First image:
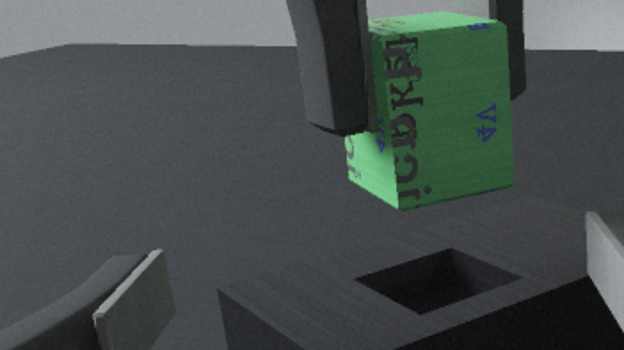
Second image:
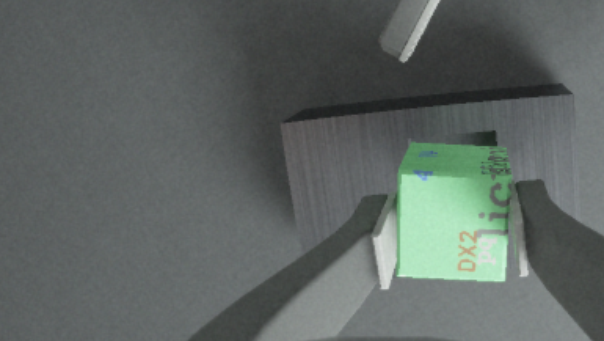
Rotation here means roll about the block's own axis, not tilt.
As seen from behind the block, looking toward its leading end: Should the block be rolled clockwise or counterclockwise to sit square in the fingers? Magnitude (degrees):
9° counterclockwise
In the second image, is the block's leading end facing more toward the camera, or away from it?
away
